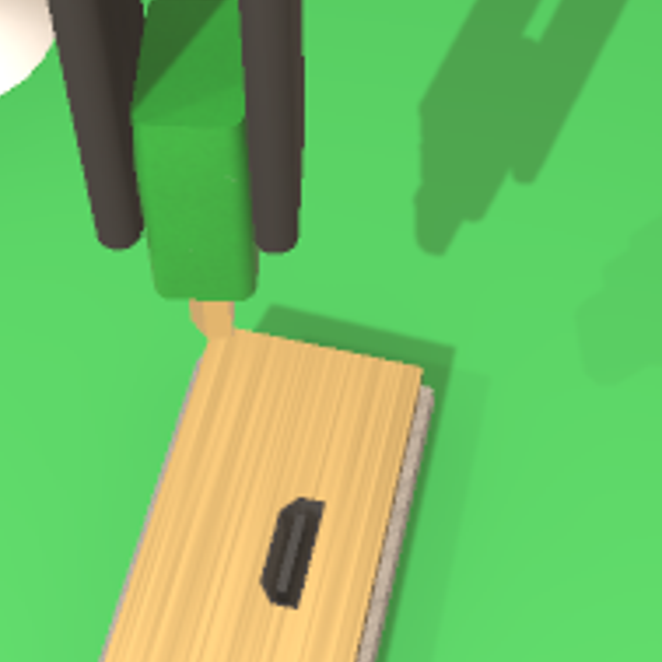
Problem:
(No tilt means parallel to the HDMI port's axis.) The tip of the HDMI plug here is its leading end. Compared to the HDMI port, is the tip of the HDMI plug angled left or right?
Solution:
Left.
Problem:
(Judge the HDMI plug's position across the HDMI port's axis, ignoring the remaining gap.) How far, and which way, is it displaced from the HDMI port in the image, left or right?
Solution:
3.8 mm left
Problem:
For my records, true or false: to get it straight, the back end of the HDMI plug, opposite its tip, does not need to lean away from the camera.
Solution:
True
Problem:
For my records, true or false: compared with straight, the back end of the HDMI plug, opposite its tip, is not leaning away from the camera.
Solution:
False
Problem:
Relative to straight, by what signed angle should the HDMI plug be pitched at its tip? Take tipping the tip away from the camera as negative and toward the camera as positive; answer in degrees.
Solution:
-7°
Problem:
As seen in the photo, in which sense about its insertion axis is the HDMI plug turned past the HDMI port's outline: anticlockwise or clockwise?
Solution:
anticlockwise
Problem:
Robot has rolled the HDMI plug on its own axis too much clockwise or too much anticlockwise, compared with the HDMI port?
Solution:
anticlockwise
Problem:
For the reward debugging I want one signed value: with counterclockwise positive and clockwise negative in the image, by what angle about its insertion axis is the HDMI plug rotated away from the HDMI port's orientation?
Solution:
12°
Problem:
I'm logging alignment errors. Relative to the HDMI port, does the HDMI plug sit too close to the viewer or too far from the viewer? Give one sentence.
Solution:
It sits too far from the viewer.
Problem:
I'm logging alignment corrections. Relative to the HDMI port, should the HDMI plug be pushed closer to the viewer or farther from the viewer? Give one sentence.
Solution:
It should be pushed closer to the viewer.
